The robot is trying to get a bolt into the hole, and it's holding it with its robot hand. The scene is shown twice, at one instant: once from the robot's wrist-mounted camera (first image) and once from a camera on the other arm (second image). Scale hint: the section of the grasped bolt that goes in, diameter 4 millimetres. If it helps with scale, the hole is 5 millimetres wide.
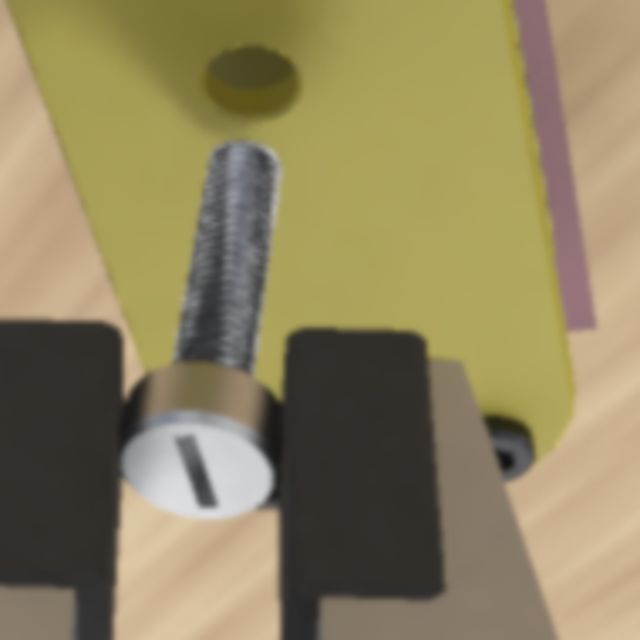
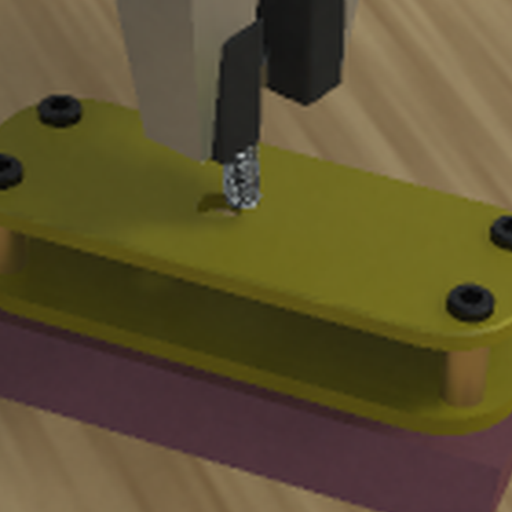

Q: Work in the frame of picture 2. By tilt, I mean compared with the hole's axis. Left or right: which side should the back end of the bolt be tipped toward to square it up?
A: Right

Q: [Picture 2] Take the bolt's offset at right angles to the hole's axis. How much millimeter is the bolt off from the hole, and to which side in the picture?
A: 3 mm to the right

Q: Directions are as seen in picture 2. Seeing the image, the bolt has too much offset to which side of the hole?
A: The right

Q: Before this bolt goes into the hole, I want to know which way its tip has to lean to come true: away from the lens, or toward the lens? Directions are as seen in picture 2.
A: Toward the lens

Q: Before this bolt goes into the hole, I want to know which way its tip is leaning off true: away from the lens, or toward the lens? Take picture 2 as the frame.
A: Away from the lens

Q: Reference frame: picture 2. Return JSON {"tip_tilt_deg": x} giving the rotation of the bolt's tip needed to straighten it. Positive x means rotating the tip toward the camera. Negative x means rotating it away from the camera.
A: {"tip_tilt_deg": 5}

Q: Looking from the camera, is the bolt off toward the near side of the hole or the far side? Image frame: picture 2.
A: Near side
